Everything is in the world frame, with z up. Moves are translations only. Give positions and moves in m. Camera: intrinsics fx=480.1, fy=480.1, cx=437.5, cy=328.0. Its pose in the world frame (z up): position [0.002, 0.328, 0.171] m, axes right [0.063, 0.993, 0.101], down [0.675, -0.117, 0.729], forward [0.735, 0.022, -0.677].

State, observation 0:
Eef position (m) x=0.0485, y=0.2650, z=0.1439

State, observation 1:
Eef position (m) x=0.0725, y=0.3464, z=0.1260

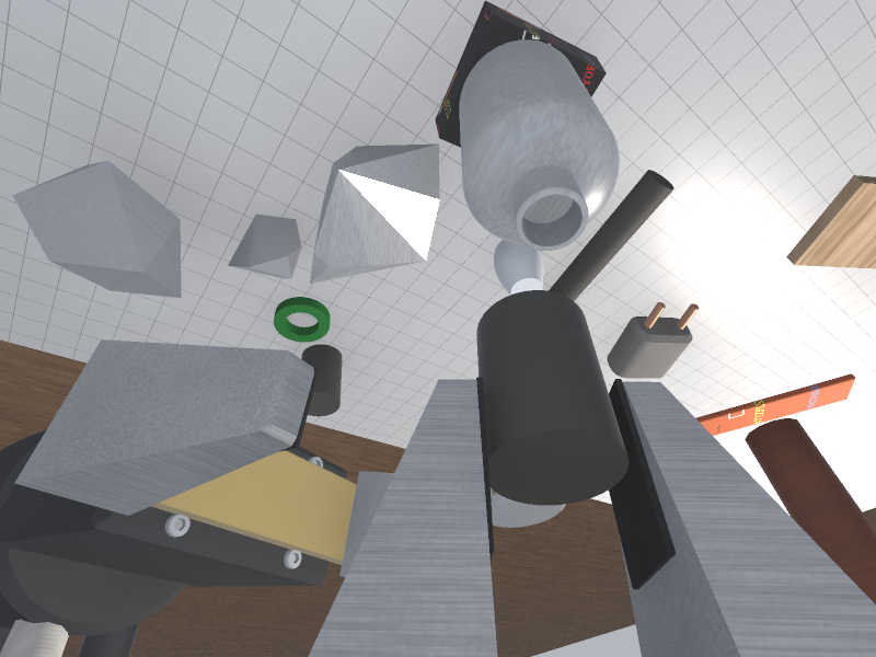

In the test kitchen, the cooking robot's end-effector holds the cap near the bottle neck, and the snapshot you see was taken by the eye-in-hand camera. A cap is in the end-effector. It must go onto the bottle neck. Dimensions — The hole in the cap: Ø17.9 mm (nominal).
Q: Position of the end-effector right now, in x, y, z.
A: x=0.0725, y=0.3464, z=0.1260
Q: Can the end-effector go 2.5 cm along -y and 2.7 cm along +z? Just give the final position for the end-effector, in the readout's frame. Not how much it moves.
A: x=0.0725, y=0.3214, z=0.1530
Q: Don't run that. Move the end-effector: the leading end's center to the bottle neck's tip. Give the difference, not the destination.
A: x=-0.0081, y=0.0097, z=-0.0241
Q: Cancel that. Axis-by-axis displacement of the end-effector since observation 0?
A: x=0.0240, y=0.0814, z=-0.0179
